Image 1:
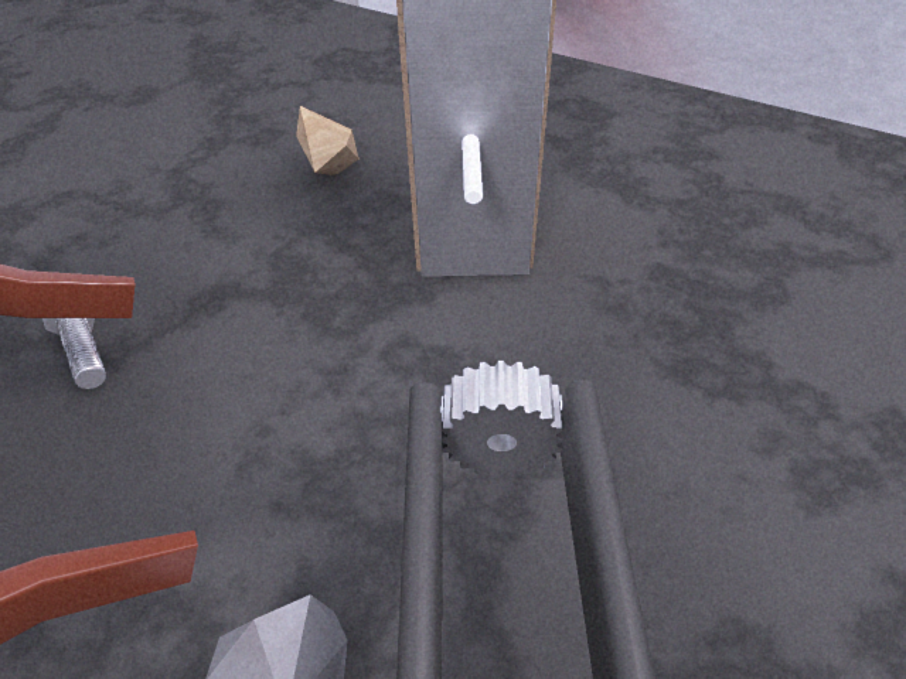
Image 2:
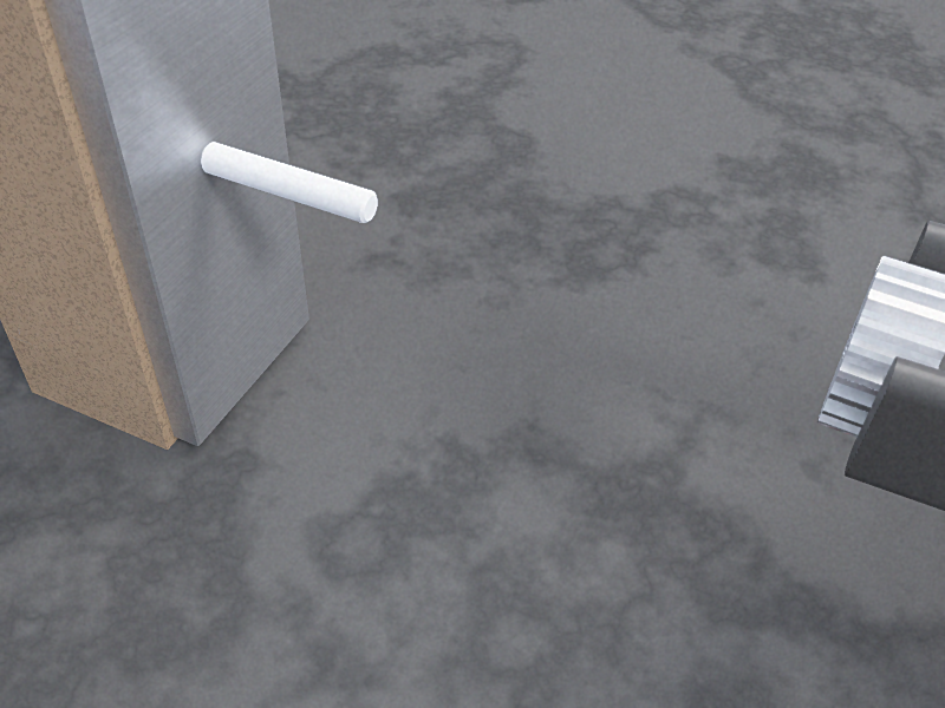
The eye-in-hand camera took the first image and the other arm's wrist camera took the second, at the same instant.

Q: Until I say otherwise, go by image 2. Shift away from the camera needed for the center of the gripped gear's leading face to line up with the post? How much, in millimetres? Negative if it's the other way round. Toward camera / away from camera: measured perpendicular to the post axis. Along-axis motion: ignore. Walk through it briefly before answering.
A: Image 2: leading end at (849, 340), post at (370, 208)
Image 1: leading end at (501, 400), post at (473, 197)
Let g be the gap along the axis, d the offset away from image 2's camera, and s the offset downward in image 2
s ≈ -2.7 mm
In image 2 it looks 72.7 mm out along the axis: 0.91 g + 0.42 d = 72.7
In image 1 it looks 3.8 mm across the axis (right is positive): 0.73 d - 0.69 s = 3.8
Solving: g = 78.7 mm, d = 2.7 mm
Final answer: -2.7

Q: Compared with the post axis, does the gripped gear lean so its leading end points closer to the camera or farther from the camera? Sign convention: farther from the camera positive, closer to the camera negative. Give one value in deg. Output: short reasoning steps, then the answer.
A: Leading end at (849, 340)
10 mm back along its center line: (919, 363)
If it were straight, that would be at (919, 362)
The difference has a component of 0.3 px closer to the camera
At about 0.9 px/mm, that's 0.3 / 0.9 = 0.3 mm
Its rear end leans asin(0.3 / 10) = 2° that way, so its leading end points farther from the camera
Final answer: 2
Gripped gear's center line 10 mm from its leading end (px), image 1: (501, 437)
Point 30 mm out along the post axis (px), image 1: (476, 260)
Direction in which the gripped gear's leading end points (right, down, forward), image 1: [0.04, -0.72, 0.69]
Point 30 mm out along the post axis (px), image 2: (534, 259)
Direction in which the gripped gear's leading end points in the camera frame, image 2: [-0.88, -0.35, 0.32]
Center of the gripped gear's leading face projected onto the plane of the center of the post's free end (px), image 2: (381, 195)
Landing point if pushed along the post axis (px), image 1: (485, 196)
